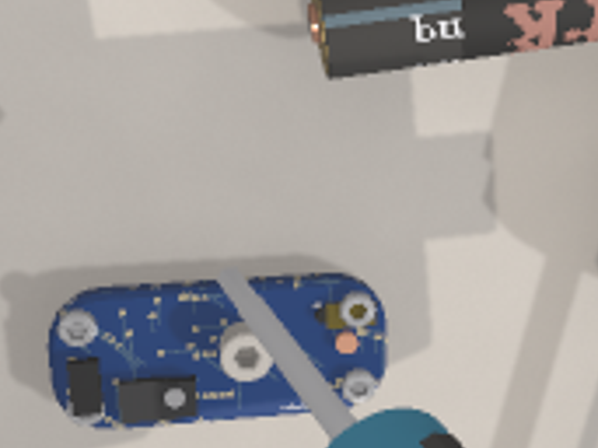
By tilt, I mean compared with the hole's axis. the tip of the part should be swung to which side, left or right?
right
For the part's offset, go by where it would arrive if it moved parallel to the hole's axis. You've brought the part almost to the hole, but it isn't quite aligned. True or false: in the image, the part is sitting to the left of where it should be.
True
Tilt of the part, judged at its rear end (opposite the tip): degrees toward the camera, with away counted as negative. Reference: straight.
-9°
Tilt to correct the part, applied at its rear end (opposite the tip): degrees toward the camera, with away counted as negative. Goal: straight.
9°
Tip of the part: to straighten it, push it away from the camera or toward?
Away
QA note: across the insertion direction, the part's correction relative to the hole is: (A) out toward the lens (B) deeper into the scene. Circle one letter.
B
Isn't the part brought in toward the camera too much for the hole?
Yes
